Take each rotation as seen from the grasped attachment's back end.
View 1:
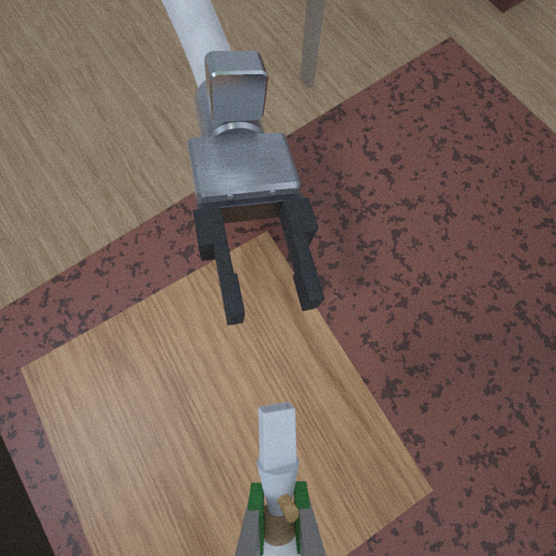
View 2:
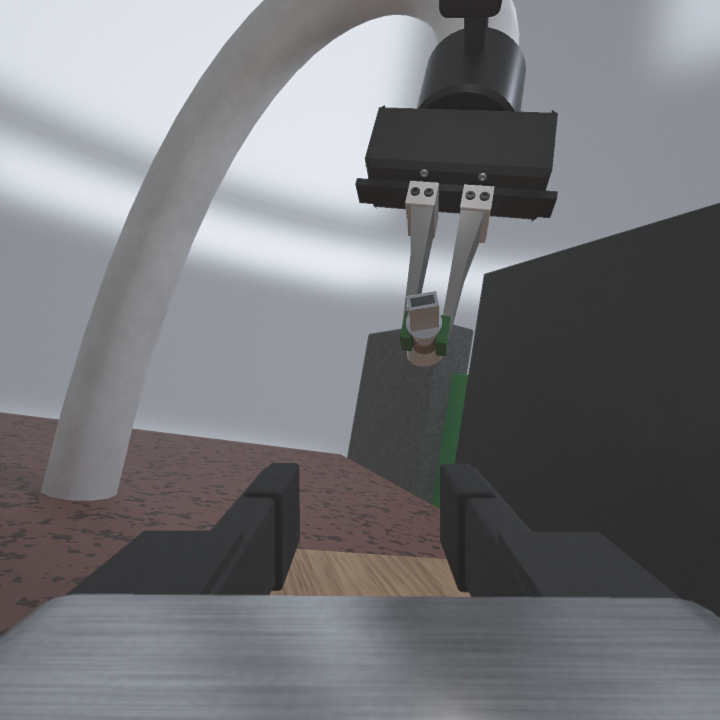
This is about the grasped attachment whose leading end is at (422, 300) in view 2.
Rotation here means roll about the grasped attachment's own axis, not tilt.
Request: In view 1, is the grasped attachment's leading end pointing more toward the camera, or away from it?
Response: Toward
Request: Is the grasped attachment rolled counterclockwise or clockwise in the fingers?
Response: Clockwise
